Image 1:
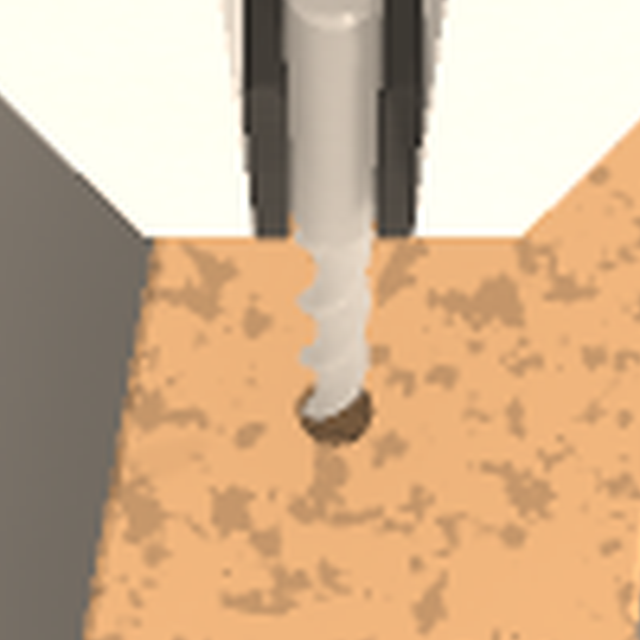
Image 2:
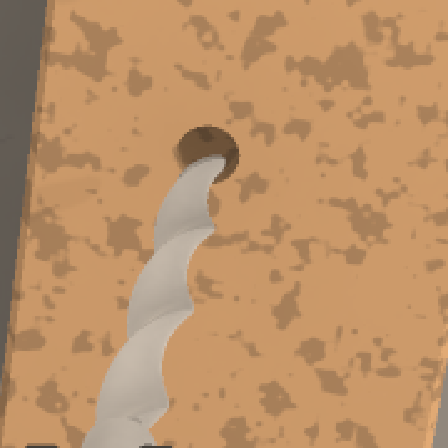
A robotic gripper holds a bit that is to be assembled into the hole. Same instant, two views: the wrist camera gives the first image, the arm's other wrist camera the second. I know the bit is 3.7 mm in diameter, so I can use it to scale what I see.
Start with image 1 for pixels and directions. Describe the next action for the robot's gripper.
It's lined up and straight, so guide it straight in.
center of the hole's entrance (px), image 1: (335, 410)
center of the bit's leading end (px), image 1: (333, 398)
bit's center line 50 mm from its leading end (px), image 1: (333, 22)
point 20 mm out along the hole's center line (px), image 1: (335, 298)
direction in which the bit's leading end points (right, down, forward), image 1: [0.00, 0.37, 0.93]
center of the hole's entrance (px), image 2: (207, 155)
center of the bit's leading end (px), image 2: (201, 171)
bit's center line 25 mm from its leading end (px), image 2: (136, 392)
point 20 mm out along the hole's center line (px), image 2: (161, 315)
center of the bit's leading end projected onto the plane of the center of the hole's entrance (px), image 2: (205, 155)
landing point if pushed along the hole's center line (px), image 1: (333, 410)
